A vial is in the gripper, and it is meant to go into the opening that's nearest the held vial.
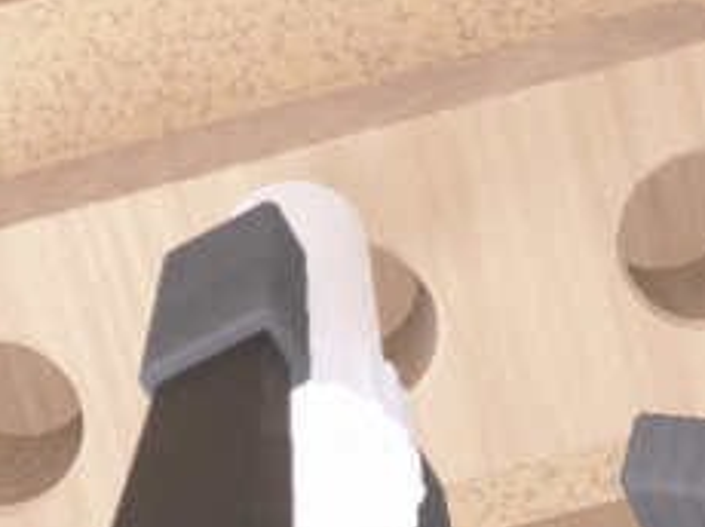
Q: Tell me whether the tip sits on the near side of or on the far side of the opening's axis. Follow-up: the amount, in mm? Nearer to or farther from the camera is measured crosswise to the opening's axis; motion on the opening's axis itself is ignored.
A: near side, 13 mm
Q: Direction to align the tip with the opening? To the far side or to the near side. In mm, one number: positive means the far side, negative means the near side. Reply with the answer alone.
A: 13
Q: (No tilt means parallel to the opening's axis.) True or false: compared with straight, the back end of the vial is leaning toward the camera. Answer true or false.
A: false
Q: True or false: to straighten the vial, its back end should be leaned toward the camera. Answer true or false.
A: true
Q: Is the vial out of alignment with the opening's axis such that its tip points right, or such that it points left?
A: right
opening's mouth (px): (352, 333)
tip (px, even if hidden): (294, 245)
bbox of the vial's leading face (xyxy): [229, 184, 359, 304]
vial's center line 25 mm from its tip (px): (296, 346)
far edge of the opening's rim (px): (366, 415)
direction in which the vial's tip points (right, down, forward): [0.00, -0.29, 0.96]
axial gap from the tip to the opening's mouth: 2 mm
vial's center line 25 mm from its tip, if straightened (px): (302, 314)
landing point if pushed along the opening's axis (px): (293, 240)
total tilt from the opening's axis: 9°
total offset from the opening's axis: 14 mm
